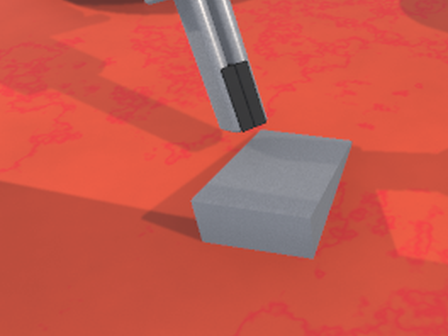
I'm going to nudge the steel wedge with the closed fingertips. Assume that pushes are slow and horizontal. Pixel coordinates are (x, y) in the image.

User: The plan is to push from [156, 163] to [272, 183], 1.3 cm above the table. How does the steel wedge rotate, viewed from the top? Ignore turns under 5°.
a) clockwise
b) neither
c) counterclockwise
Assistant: b

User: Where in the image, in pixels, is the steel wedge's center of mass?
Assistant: [276, 190]

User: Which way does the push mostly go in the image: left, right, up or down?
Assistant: right
